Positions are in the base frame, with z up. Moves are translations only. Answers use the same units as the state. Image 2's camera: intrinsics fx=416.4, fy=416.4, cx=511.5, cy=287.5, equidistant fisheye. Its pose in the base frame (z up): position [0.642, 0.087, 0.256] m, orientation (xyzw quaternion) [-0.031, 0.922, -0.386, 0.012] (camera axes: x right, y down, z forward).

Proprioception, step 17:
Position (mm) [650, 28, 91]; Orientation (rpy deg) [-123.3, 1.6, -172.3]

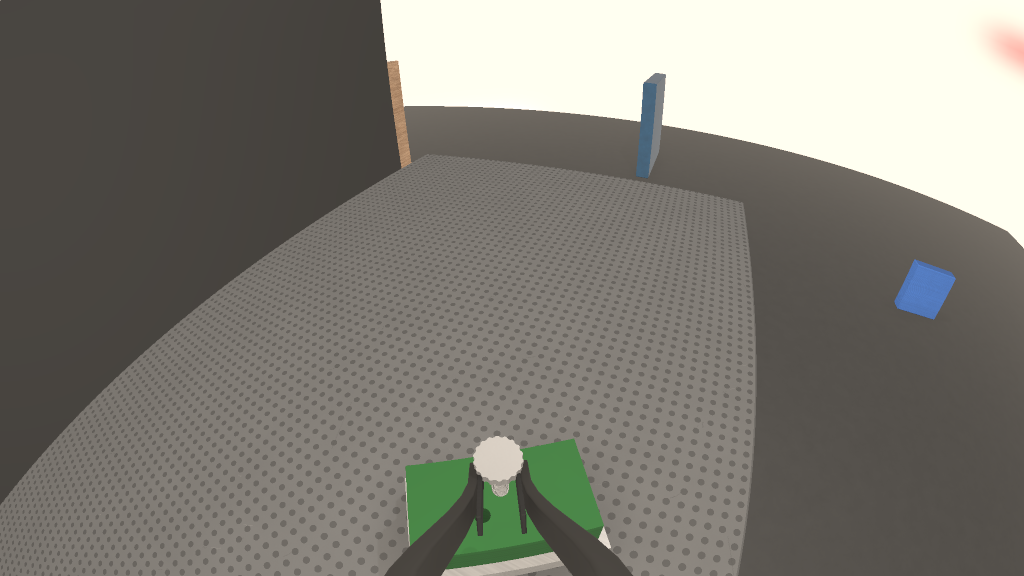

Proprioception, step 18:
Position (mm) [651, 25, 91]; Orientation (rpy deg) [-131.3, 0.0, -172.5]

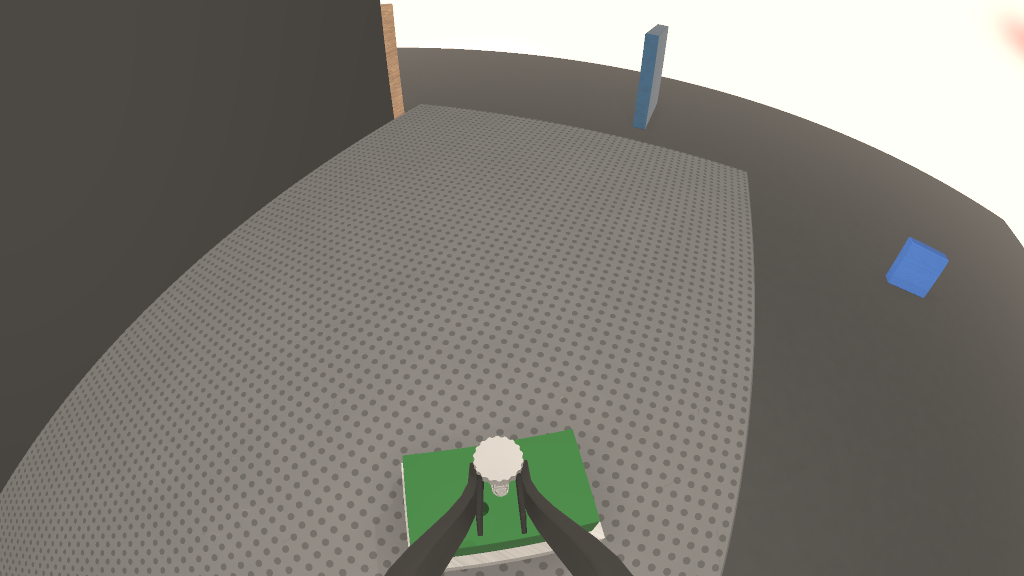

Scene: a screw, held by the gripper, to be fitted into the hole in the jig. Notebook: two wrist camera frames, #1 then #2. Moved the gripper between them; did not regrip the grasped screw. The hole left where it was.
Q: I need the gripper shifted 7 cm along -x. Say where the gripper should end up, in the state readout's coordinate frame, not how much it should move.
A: [581, 25, 91]
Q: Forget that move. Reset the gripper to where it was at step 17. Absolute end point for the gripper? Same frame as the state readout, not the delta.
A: [650, 28, 91]
